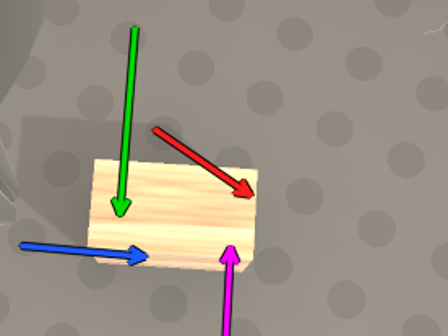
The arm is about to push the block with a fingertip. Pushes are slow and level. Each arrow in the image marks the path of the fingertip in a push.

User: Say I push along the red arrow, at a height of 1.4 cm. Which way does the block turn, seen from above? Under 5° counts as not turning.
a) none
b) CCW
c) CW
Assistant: c
